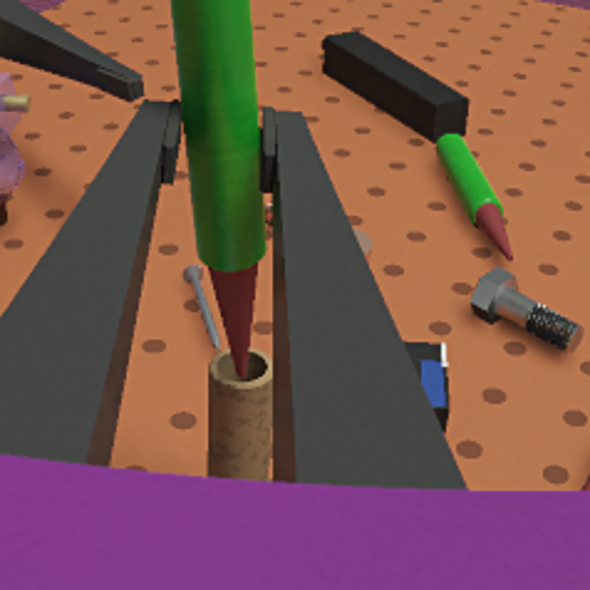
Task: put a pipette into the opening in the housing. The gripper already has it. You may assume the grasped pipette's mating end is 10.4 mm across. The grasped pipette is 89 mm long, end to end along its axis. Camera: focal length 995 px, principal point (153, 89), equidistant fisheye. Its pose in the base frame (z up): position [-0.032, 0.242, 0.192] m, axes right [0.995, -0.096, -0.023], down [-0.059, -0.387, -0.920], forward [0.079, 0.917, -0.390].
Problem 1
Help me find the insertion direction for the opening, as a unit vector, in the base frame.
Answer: [0.00, 0.00, -1.00]
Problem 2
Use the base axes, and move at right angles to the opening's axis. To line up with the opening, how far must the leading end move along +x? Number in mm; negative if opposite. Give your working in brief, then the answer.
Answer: Move right ≈ 0.0 mm, along [0.98, -0.19, 0.00]
Move to the far side ≈ 8.3 mm, along [0.19, 0.98, 0.00]
x: 0.0 × 0.98 + 8.3 × 0.19 = 1.6 mm
Final answer: 1.6
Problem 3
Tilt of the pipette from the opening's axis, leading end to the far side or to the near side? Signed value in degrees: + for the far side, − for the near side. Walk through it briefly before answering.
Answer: If it were straight, the pipette would be seen about 51° from end-on
It's seen about 49° from end-on
Its top leans 51 - 49 = 2° to the near side, so its leading end points to the far side
Final answer: 2
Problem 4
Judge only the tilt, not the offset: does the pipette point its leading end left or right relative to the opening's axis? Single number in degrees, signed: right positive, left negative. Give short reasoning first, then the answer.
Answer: Leading end at (241, 374)
50 mm back along its center line: (224, 164)
If it were straight, that would be at (247, 158)
The difference has a component of 22.5 px left
At about 5.56 px/mm, that's 22.5 / 5.56 = 4.0 mm
Its top leans asin(4.0 / 50) = 5° that way, so its leading end points right
Final answer: 5
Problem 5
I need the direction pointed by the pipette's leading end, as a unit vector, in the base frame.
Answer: [0.09, 0.02, -1.00]
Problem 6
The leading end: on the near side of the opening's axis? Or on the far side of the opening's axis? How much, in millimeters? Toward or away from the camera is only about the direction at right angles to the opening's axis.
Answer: Near side, 8.3 mm
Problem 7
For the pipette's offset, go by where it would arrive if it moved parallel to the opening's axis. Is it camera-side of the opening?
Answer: Yes.
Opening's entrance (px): (242, 366)
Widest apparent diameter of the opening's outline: 50 px
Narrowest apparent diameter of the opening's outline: 31 px
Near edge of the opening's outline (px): (241, 382)
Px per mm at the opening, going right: 4.6
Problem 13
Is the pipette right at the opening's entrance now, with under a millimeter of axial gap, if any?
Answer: No
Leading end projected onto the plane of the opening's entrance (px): (241, 390)
